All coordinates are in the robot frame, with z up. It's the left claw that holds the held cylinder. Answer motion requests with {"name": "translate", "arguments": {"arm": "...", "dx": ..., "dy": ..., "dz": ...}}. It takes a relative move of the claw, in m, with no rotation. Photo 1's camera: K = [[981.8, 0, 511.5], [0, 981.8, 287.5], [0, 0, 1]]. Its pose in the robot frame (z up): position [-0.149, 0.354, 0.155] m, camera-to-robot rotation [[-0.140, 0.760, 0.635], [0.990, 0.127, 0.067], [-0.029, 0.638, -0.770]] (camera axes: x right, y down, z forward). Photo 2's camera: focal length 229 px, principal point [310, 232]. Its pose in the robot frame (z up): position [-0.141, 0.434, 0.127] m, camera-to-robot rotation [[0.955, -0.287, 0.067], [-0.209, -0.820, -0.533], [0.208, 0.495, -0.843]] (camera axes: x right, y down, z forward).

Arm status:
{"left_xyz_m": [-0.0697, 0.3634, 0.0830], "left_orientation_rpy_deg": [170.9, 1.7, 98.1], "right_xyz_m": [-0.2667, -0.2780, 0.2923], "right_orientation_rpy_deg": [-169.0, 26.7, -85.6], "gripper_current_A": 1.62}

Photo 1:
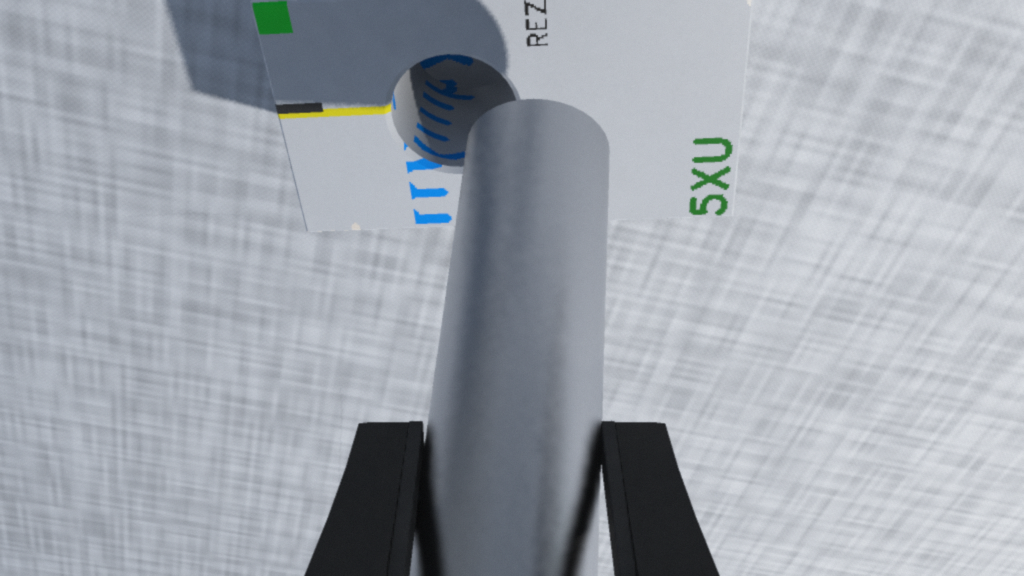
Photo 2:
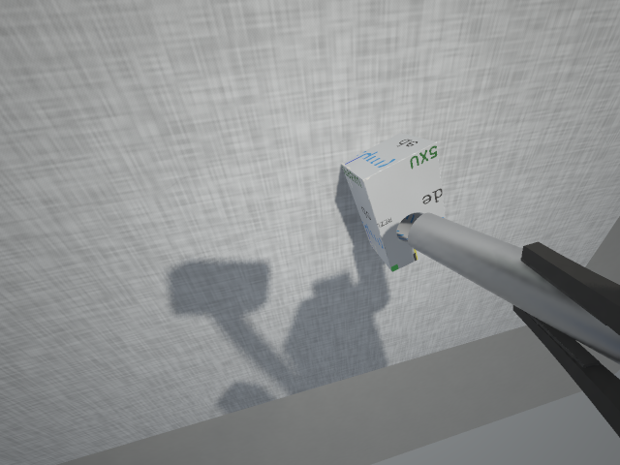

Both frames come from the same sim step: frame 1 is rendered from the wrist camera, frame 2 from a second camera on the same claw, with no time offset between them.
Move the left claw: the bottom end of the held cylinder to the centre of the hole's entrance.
{"name": "translate", "arguments": {"arm": "left", "dx": 0.0072, "dy": -0.0118, "dz": -0.0185}}
